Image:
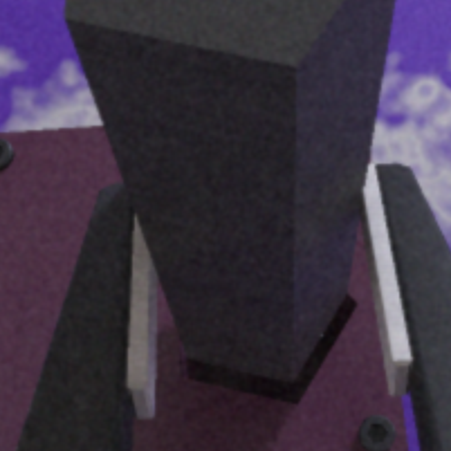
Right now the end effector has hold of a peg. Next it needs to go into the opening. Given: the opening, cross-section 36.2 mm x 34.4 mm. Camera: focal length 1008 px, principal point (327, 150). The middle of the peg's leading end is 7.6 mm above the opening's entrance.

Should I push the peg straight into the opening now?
Yes. It's lined up and straight, so push it straight in.
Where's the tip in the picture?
(258, 300)
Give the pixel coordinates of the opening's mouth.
(259, 312)
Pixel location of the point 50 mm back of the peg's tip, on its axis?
(248, 191)
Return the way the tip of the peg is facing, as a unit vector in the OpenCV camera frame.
[-0.03, 0.44, 0.90]
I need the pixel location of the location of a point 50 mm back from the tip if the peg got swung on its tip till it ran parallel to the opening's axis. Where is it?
(248, 191)
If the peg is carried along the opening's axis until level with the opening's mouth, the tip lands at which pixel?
(259, 312)
